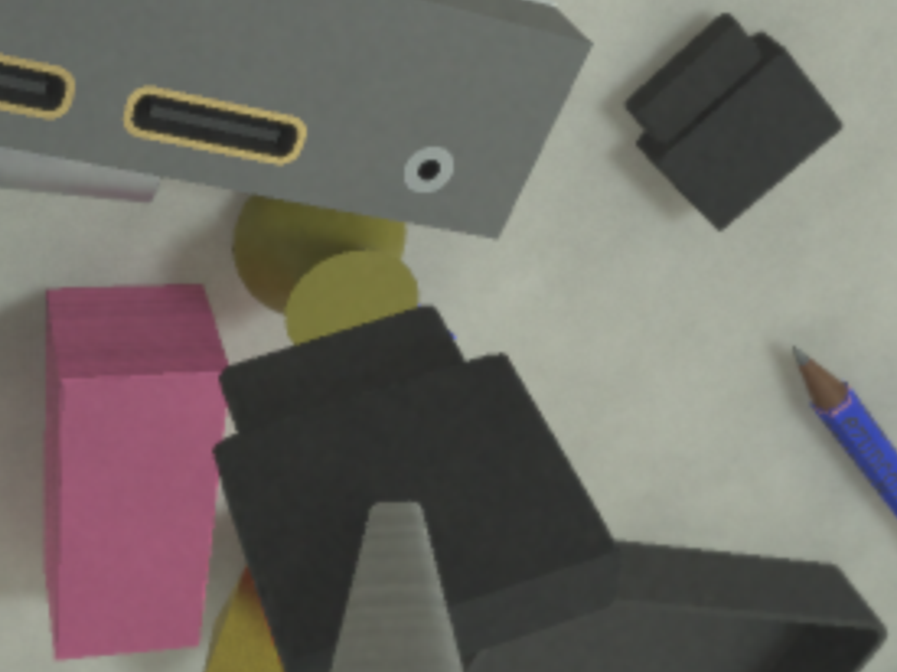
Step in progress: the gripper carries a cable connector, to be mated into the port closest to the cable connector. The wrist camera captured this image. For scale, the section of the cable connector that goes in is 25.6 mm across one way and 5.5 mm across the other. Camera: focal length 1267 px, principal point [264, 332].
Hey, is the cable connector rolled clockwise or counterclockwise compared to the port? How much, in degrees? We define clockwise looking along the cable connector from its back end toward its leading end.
Counterclockwise, 29 degrees
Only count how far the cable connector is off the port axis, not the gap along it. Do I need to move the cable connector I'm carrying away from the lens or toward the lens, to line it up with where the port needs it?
I need to move it away from the lens.
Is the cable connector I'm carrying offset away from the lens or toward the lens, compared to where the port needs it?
It's offset toward the lens.
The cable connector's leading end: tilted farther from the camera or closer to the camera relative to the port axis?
Closer
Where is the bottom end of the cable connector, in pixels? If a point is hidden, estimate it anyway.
[329, 349]
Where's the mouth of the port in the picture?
[216, 126]
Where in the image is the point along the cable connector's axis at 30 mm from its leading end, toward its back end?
[429, 568]
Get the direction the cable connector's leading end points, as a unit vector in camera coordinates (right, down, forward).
[-0.28, -0.69, 0.67]
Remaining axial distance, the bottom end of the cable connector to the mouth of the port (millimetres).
61 mm
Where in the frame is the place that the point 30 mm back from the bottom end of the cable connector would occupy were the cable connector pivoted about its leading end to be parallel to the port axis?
[412, 542]
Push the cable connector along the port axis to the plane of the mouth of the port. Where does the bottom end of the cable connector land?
[224, 105]
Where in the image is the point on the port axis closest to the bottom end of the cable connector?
[318, 374]
